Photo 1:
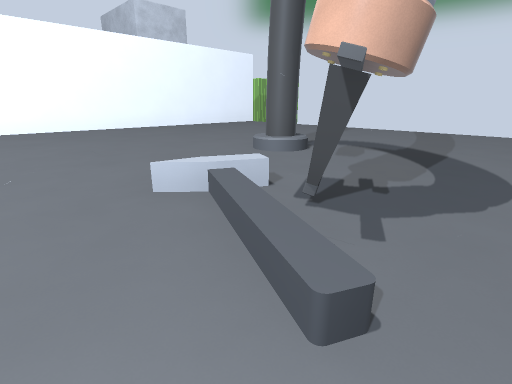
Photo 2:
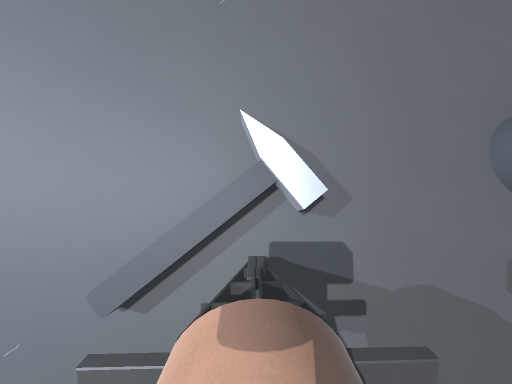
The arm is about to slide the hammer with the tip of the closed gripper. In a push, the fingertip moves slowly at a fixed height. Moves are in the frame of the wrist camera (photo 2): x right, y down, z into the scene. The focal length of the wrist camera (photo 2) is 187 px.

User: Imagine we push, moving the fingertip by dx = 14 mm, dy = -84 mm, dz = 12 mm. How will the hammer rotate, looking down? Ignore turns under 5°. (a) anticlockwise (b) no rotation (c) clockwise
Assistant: c

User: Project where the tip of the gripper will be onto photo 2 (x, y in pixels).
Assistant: (272, 161)
